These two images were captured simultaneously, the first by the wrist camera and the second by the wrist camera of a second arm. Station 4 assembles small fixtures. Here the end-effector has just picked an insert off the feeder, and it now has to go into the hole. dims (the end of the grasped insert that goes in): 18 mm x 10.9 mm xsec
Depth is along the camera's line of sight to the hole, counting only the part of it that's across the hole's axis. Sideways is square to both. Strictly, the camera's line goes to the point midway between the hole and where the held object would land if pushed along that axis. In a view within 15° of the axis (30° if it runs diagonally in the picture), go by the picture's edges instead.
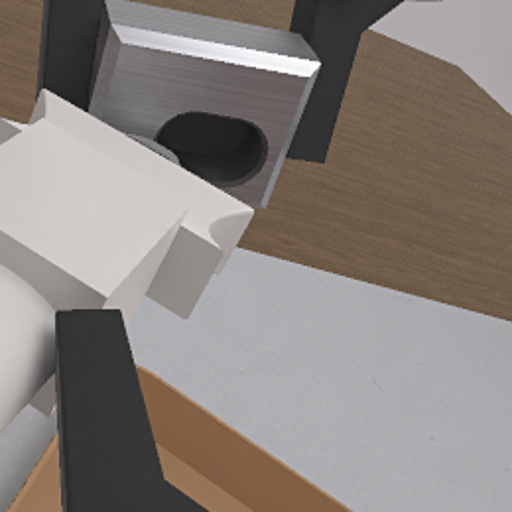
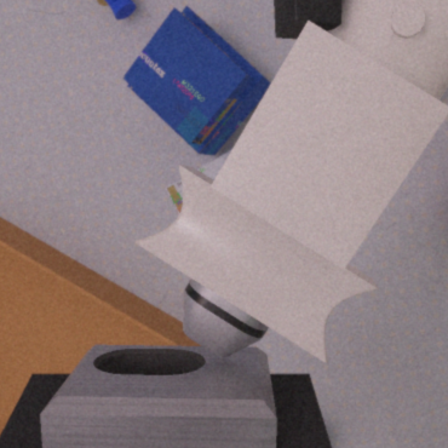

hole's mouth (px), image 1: (210,150)
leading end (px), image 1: (153,158)
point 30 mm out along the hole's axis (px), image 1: (245,241)
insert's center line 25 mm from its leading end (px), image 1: (97,210)
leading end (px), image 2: (205,342)
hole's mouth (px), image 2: (149,361)
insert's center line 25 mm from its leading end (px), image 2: (271,236)
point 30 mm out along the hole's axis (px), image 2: (146,209)
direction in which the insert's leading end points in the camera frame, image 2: [-0.51, 0.83, 0.22]
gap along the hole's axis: 3.4 mm
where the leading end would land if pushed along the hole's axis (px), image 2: (205,358)
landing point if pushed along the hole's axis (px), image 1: (151,149)

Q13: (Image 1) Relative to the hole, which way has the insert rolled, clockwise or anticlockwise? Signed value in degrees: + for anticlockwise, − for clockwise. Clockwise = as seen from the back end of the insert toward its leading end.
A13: -8

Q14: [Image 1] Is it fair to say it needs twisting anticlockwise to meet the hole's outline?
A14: Yes

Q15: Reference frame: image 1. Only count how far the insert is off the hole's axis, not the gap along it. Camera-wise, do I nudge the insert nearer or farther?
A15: farther

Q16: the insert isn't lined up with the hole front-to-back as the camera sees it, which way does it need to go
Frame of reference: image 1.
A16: back, away from the camera

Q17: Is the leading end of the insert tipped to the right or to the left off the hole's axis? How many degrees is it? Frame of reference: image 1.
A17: right, 25°

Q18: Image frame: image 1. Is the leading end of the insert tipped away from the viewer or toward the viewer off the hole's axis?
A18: away
